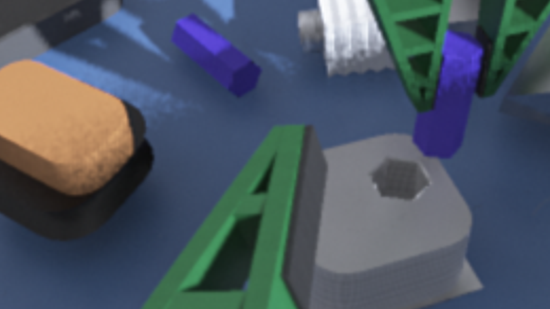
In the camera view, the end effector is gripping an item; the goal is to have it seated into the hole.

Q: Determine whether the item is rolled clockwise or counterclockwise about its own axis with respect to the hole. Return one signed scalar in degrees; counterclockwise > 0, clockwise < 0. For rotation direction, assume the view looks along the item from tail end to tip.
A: +6

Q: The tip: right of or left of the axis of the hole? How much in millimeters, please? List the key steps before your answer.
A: Tip at (436,144), hole at (400,177)
Gap along the axis ≈ 1.2 mm
Pushed straight in, it lands at (436,147)
Its miss has a component of 31.3 px right
Scale that way ≈ 3.51 px/mm
Offset = 31.3 / 3.51 = 8.9 mm
Answer: 8.9 mm right

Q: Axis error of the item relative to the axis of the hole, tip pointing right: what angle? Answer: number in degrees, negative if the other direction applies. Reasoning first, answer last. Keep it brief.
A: Tip at (436,144)
30 mm back along its center line: (454,61)
If it were straight, that would be at (448,65)
The difference has a component of 5.1 px right
At about 3.71 px/mm, that's 5.1 / 3.71 = 1.4 mm
Its tail end leans asin(1.4 / 30) = 3° that way, so its tip points left
Answer: -3

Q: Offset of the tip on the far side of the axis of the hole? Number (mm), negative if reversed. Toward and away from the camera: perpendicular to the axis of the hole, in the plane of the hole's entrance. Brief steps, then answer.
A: Tip at (436,144), hole at (400,177)
Gap along the axis ≈ 1.2 mm
Pushed straight in, it lands at (436,147)
Its miss has a component of 34.7 px away from the camera
Scale that way ≈ 2.5 px/mm
Offset = 34.7 / 2.5 = 13.9 mm
Answer: +13.9

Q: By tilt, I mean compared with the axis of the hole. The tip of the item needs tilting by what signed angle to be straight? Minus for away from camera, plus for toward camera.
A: -4°

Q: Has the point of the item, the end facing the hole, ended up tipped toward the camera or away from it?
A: Toward the camera

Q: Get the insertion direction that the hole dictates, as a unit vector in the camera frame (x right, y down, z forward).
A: [-0.12, 0.74, 0.67]

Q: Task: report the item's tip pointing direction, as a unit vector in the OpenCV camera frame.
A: [-0.17, 0.78, 0.61]
